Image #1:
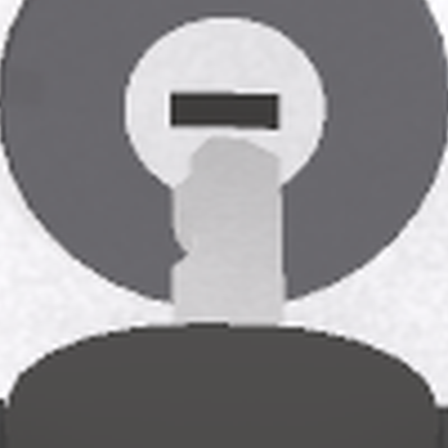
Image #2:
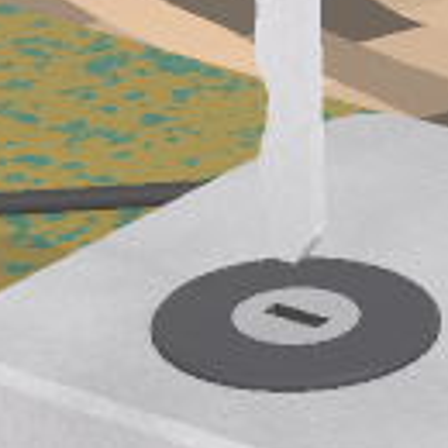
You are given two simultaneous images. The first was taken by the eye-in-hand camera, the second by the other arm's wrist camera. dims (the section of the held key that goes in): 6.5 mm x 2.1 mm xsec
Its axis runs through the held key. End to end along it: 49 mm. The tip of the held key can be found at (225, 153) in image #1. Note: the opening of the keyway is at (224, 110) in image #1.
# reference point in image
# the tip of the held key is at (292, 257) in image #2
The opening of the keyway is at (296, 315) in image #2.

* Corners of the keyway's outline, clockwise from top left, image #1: (170, 91), (279, 93), (278, 128), (170, 127)
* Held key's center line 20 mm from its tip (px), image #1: (223, 290)
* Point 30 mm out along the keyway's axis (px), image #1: (226, 333)
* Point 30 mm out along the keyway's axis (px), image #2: (281, 20)
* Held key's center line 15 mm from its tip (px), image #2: (288, 108)
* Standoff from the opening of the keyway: 6.3 mm
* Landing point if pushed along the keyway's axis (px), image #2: (295, 316)
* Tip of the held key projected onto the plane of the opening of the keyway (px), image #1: (225, 112)
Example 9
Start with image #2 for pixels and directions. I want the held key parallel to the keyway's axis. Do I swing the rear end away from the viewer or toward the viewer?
Toward
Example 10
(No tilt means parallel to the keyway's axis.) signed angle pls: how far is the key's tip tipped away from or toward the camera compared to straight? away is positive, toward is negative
-2°
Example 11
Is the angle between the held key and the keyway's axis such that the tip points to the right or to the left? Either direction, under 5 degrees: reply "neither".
neither
